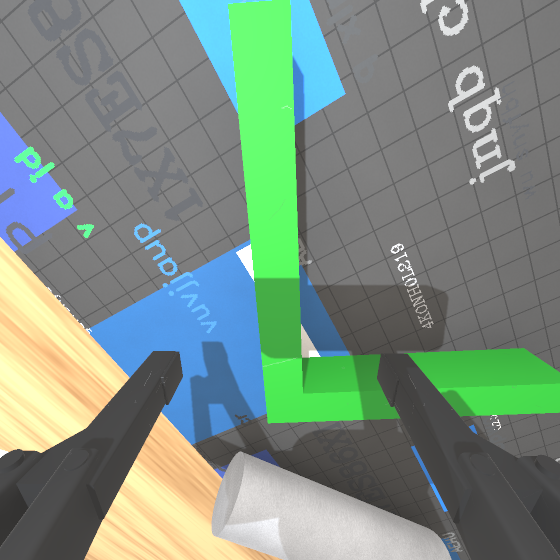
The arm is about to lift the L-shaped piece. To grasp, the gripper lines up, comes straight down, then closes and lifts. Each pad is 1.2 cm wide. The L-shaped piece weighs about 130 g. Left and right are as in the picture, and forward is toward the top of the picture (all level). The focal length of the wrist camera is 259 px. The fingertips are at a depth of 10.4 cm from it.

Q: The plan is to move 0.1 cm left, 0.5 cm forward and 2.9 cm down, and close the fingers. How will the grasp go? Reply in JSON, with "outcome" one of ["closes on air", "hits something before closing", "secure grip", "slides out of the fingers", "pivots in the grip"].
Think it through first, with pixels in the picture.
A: Open fingertips: [200, 318] and [357, 319]
Their height above the table: 1.1 cm
Way in: clear.
The fingers overlap it by 1.7 cm from their tips.
Width at the pads: 1.8 cm
Once gripped, the pads press on it head-on.
Weight: about 130 g
Center of mass: [346, 319], 3.2 cm horizontally from the middle of where it's gripped
The pads can hold that.
Answer: {"outcome": "secure grip"}

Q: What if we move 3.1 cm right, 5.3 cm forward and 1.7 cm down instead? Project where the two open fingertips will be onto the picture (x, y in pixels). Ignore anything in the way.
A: [258, 223] and [461, 225]

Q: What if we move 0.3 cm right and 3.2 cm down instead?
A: [209, 324] and [363, 325]

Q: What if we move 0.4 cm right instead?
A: [192, 363] and [389, 365]
